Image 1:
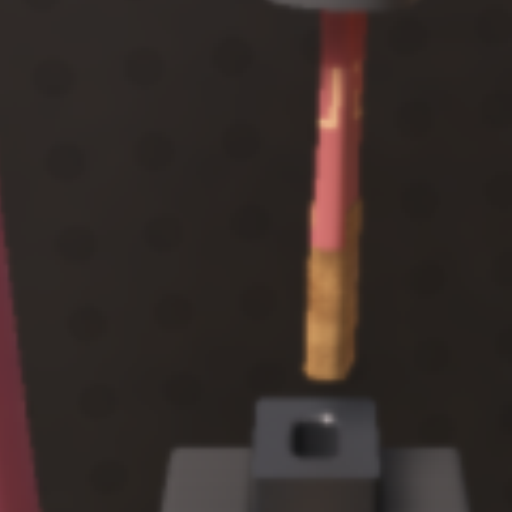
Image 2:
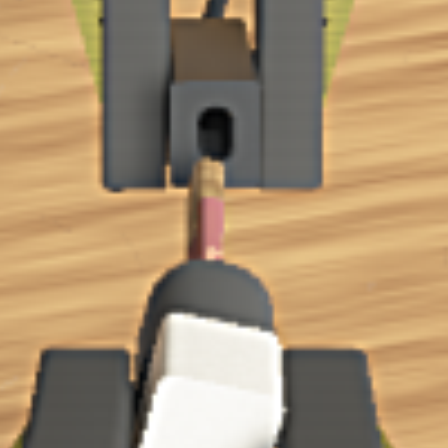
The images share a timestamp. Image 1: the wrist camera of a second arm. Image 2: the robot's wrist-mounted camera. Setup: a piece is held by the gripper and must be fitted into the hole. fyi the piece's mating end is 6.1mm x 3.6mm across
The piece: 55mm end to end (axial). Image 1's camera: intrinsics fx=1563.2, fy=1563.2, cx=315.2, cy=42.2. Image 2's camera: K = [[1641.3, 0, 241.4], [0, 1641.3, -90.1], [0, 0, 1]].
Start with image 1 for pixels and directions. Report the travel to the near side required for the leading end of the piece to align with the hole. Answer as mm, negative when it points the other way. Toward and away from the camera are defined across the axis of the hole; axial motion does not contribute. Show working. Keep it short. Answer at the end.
Image 1: tip at [329, 367], hole at [315, 437]
Image 2: tip at [205, 182], hole at [215, 135]
Let g be the gap along the axis, d the offset away from image 1's camera, and s the offset to the right in image 1
s ≈ 1.3 mm
In image 1 it looks 6.0 mm out along the axis: 0.86 g + 0.51 d = 6.0
In image 2 it looks 5.3 mm out along the axis: 0.32 g + 0.94 d - 0.13 s = 5.3
Solving: g = 4.4 mm, d = 4.3 mm
Final answer: 4.3
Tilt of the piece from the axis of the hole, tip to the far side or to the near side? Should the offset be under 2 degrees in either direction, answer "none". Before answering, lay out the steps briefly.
If it were straight, the piece would be seen about 62° from end-on
It's seen about 68° from end-on
Its back end leans 68 - 62 = 6° to the far side, so its tip points to the near side
Final answer: near side
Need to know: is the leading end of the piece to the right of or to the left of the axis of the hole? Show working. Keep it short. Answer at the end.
Tip at [329, 367], hole at [315, 437]
Gap along the axis ≈ 4.5 mm
Pushed straight in, it lands at [329, 412]
Its miss has a component of 14.1 px right
Scale that way ≈ 11.24 px/mm
Offset = 14.1 / 11.24 = 1.3 mm
Final answer: right
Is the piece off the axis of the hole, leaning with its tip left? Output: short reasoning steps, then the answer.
Tip at [329, 367]
30 mm back along its center line: [344, 38]
If it were straight, that would be at [330, 45]
The difference has a component of 13.5 px right
At about 11.77 px/mm, that's 13.5 / 11.77 = 1.1 mm
Its back end leans asin(1.1 / 30) = 2° that way, so its tip points left
Final answer: yes
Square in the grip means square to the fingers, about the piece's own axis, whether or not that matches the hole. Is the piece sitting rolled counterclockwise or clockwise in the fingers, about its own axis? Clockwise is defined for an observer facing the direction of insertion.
clockwise
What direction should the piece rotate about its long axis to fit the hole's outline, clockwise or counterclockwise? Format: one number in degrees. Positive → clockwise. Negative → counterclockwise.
-13
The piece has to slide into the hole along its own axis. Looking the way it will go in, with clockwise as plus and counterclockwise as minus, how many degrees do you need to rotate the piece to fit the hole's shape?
-13°
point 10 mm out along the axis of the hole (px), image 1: [315, 333]
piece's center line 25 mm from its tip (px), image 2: [204, 288]
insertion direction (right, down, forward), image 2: [-0.06, -0.18, 0.98]
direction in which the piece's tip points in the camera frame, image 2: [-0.02, -0.27, 0.96]
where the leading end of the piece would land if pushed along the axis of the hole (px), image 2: [204, 169]
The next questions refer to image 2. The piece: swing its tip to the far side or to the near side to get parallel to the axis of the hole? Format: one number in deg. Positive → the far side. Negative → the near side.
5
